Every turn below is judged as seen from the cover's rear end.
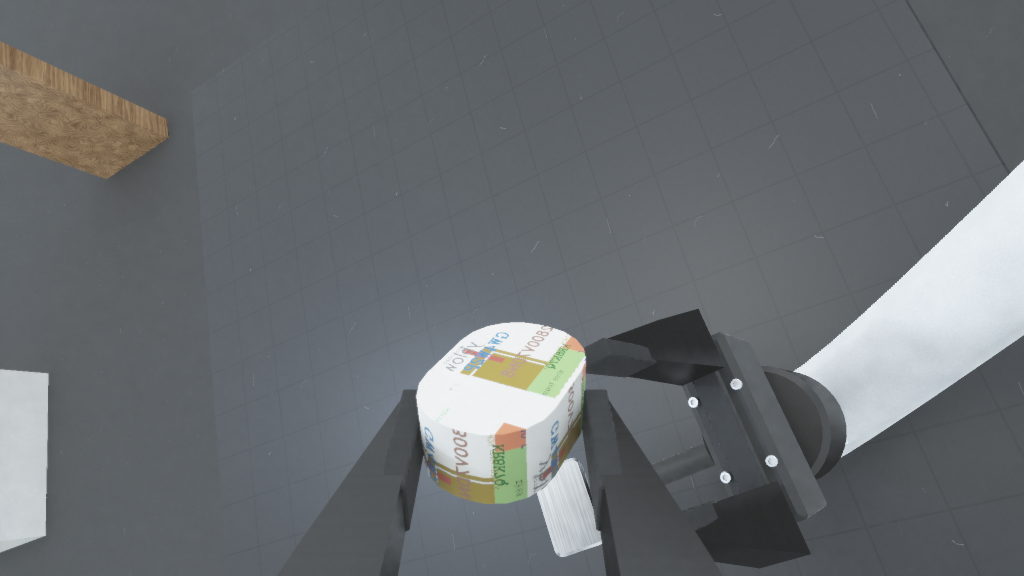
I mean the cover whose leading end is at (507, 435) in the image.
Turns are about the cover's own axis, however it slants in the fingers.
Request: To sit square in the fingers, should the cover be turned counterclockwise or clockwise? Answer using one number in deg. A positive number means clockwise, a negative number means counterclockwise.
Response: -26
